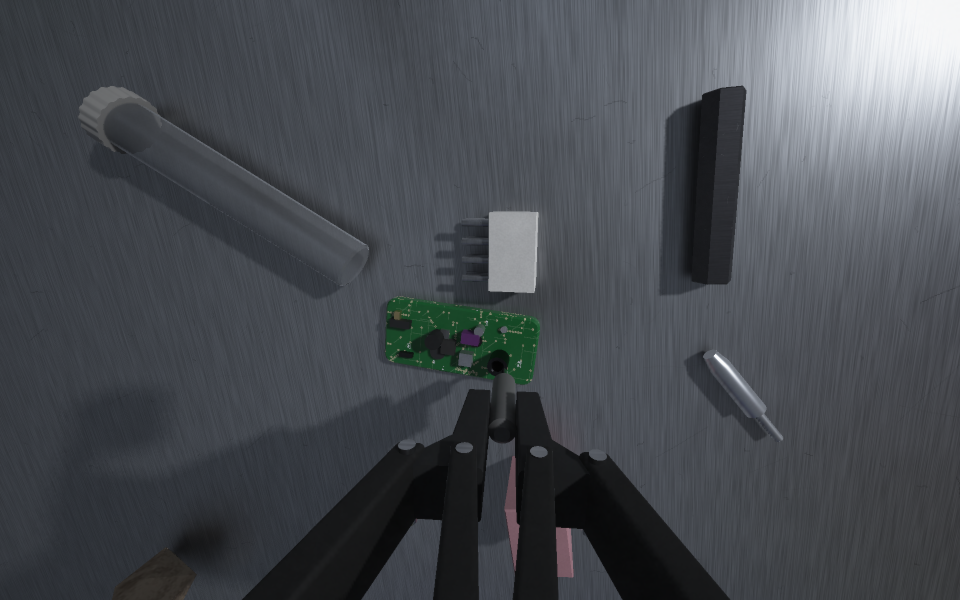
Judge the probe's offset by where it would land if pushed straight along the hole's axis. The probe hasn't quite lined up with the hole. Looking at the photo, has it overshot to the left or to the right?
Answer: It has overshot to the right.
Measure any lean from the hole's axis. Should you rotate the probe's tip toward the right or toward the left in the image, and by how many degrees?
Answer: Toward the right, 6°
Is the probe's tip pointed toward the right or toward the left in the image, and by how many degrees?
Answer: Toward the left, 6°
